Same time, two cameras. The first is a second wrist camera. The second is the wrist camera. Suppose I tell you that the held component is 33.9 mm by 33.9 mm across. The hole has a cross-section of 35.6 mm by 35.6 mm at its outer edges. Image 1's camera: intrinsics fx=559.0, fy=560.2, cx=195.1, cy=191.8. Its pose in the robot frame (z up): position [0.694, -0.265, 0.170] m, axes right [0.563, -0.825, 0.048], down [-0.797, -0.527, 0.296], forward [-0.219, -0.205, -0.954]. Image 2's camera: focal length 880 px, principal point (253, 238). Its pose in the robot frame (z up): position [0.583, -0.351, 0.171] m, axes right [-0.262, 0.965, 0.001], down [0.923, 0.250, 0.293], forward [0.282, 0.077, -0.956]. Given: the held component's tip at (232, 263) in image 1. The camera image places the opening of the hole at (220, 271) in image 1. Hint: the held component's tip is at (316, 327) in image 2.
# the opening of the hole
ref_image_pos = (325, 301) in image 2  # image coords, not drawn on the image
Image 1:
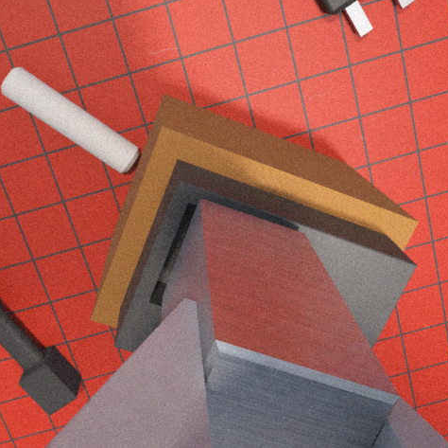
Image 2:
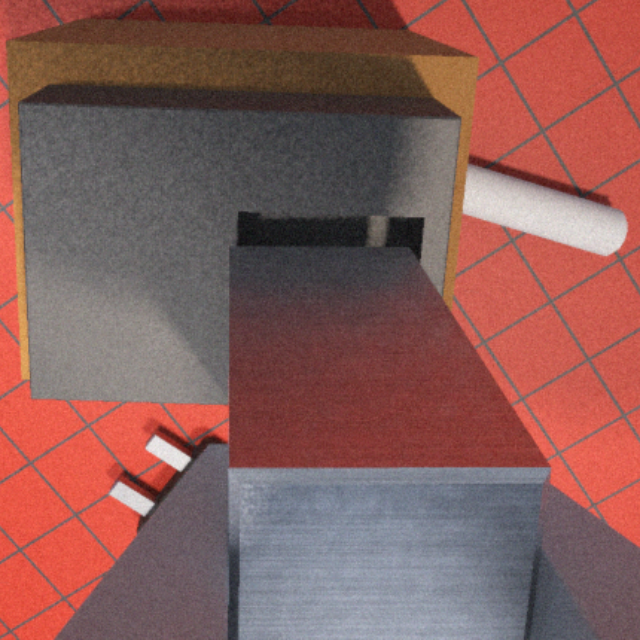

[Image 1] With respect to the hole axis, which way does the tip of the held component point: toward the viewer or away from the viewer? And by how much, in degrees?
Away, 1°
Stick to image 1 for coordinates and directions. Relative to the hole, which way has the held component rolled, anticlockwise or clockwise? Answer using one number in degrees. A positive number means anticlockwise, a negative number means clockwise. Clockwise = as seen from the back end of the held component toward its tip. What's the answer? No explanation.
1
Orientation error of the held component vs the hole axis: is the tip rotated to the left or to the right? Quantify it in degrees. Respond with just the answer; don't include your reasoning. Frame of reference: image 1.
Right, 1°
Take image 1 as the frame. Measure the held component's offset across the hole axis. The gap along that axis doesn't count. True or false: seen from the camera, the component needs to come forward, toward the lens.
False
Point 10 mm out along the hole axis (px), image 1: (223, 286)
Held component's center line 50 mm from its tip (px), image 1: (252, 355)
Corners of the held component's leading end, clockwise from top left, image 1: (202, 201), (299, 234), (260, 321), (167, 291)
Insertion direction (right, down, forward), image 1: [-0.05, -0.30, 0.95]
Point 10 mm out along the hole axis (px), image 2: (330, 321)
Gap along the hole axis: 2.1 mm
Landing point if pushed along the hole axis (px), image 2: (315, 323)
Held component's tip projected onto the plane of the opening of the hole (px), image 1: (231, 260)
